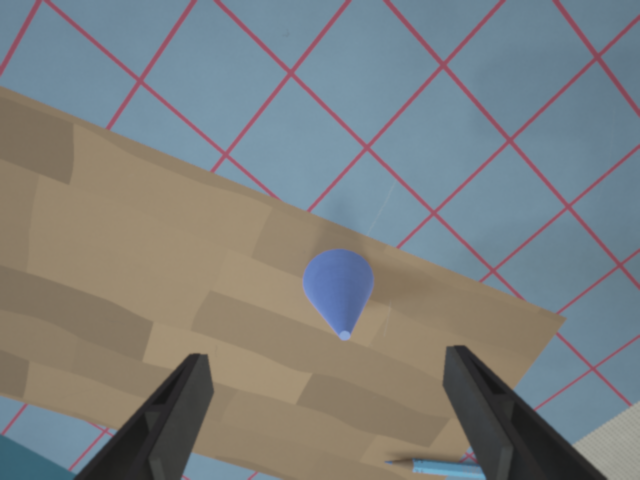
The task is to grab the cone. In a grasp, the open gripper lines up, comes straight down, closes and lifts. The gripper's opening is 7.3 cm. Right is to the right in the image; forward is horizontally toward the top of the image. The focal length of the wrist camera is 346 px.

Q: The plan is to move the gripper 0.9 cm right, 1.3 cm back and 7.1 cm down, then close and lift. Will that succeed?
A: Yes
